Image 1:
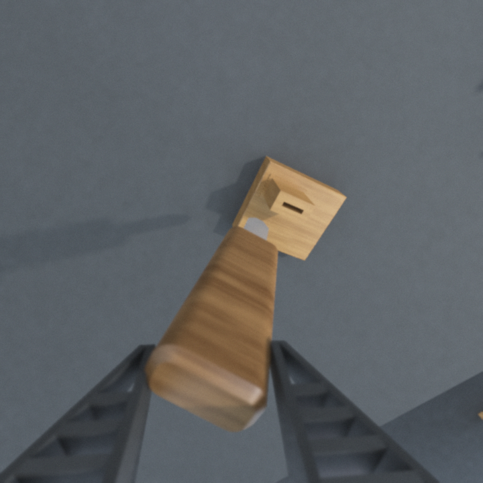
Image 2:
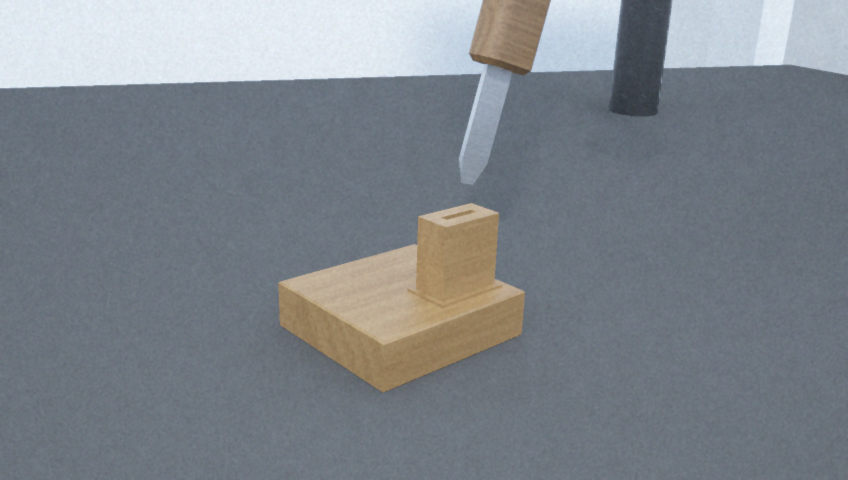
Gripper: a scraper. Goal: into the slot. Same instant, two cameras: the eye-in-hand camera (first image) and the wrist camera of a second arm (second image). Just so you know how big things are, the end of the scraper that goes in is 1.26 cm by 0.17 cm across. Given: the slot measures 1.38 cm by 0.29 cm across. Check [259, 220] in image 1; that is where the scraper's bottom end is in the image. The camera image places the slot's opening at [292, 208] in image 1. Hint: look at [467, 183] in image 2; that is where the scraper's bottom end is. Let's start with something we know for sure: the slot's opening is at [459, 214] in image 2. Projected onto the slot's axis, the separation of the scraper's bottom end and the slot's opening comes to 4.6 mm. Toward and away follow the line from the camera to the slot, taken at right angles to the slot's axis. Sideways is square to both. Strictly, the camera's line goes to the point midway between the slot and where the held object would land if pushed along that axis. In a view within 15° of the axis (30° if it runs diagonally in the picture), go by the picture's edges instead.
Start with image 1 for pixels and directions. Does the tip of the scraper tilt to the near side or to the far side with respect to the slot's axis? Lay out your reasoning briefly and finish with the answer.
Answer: Tip at [259, 220]
50 mm back along its center line: [247, 255]
If it were straight, that would be at [276, 270]
The difference has a component of 23.7 px to the near side
At about 2.03 px/mm, that's 23.7 / 2.03 = 11.7 mm
Its tail end leans asin(11.7 / 50) = 14° that way, so its tip points to the far side
Final answer: Far side
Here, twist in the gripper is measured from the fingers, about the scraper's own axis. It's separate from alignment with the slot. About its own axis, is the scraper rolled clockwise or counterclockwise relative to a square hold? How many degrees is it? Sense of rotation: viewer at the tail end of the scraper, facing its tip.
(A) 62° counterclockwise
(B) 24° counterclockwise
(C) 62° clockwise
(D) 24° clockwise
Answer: D
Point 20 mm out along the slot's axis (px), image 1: [302, 222]
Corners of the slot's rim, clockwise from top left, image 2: [440, 217], [471, 209], [477, 211], [446, 219]
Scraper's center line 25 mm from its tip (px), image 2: [486, 113]
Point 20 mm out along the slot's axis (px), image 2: [462, 154]
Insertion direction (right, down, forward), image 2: [-0.03, 0.94, 0.35]
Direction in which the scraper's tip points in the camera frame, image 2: [-0.25, 0.95, 0.18]
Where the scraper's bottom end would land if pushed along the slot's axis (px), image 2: [466, 196]
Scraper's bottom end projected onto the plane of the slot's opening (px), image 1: [258, 217]
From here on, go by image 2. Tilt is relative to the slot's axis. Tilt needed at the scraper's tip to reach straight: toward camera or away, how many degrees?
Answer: Away, 10°
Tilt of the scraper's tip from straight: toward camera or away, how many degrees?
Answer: Toward, 10°
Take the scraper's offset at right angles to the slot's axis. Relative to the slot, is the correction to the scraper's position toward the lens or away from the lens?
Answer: Toward the lens
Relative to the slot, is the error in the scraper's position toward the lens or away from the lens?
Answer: Away from the lens
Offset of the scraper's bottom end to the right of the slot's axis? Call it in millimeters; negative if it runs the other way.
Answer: 2.2
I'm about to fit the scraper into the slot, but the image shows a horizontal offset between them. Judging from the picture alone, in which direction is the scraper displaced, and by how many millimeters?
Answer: Right, 2.2 mm.
